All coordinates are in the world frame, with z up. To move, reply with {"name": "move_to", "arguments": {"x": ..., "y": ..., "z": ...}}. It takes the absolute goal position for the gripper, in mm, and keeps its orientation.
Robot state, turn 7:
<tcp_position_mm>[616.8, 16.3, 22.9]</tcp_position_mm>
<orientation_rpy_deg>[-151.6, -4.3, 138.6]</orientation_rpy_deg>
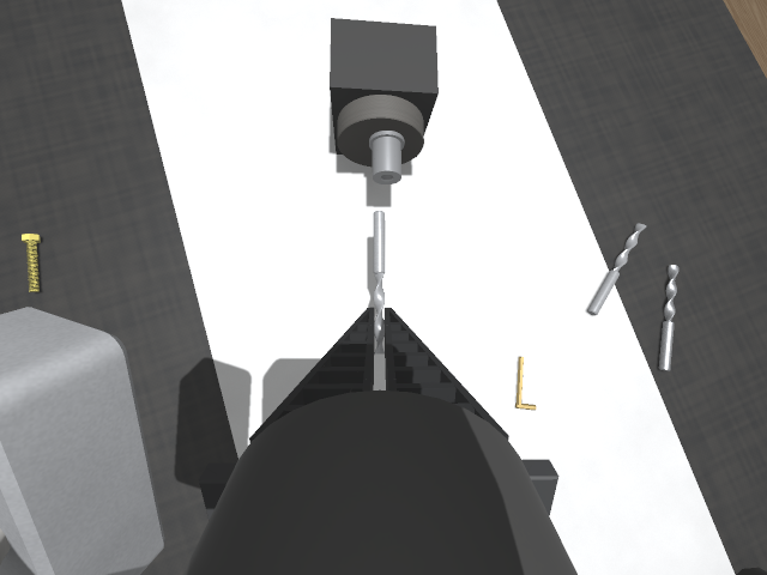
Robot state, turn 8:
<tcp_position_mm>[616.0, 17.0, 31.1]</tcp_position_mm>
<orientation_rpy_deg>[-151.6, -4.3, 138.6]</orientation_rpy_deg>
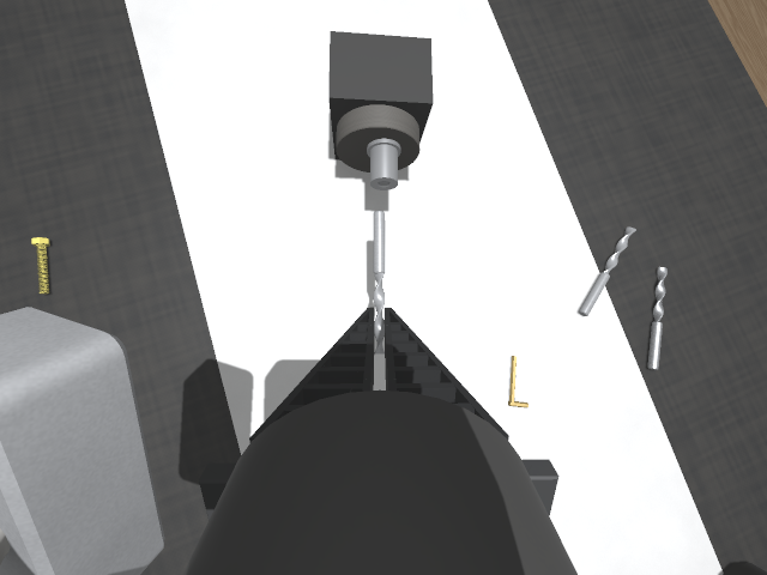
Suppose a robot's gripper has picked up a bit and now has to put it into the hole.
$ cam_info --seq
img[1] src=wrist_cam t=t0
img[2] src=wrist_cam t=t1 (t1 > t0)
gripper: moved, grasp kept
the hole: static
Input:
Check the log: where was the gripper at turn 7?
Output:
[616.8, 16.3, 22.9]

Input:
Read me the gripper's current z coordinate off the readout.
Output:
31.1 mm

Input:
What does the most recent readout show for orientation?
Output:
[-151.6, -4.3, 138.6]
